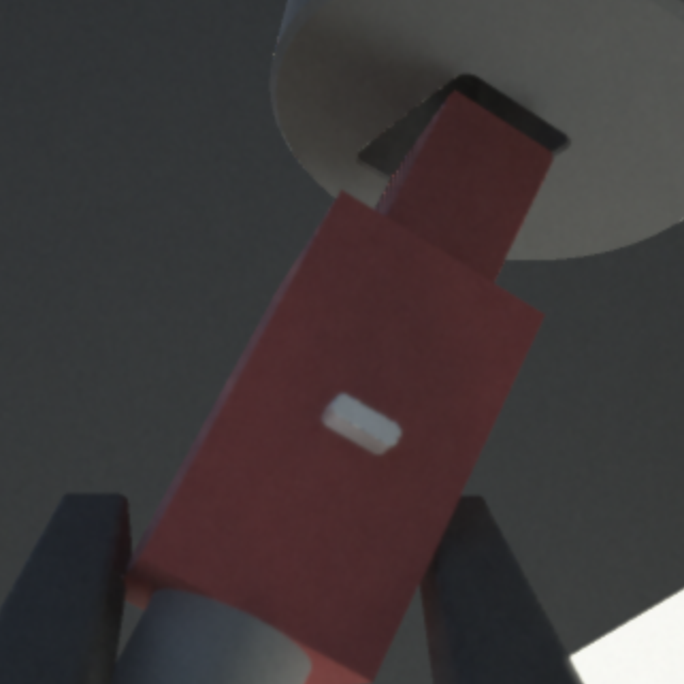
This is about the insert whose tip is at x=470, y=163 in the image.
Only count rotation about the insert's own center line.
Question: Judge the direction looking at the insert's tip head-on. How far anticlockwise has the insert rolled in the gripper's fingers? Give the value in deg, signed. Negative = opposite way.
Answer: 15
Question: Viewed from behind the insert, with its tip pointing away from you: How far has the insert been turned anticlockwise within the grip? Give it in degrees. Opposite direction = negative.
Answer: -15
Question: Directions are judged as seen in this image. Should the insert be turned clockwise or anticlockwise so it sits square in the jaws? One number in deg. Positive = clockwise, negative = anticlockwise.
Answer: -15
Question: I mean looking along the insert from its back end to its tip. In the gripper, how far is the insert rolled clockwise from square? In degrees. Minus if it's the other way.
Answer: 15
